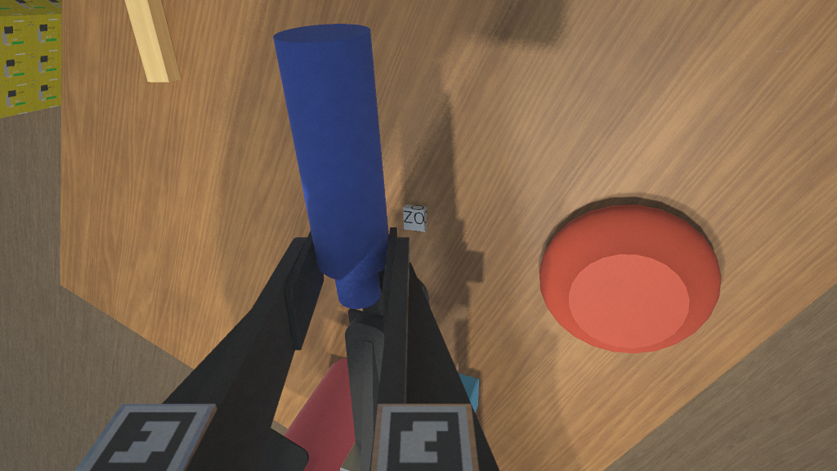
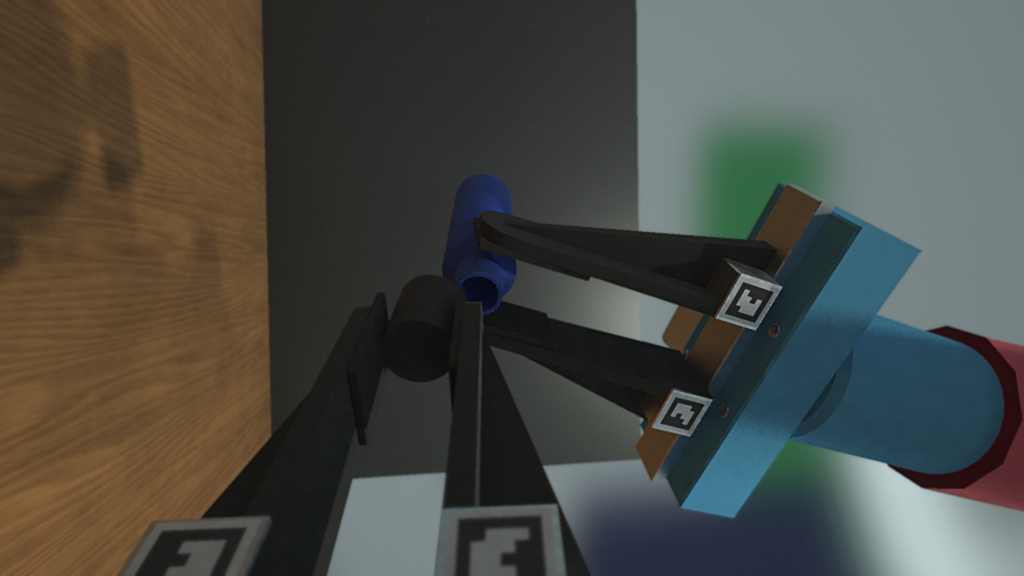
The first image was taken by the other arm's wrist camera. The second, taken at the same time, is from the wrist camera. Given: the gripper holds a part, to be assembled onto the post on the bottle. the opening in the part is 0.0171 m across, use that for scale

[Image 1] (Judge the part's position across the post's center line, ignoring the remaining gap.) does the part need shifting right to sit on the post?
no
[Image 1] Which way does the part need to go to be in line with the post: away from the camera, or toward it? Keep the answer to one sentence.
It needs to go toward the camera.
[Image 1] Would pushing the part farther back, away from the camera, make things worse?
Yes
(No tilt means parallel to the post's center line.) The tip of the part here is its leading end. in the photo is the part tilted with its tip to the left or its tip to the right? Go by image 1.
left
